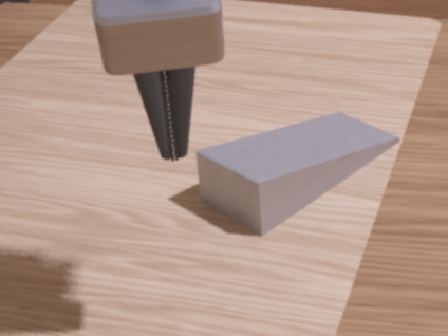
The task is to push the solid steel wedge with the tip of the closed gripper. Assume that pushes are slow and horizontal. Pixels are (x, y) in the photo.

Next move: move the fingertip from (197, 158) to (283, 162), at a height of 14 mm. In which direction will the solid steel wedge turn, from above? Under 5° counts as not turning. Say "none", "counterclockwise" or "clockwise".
counterclockwise
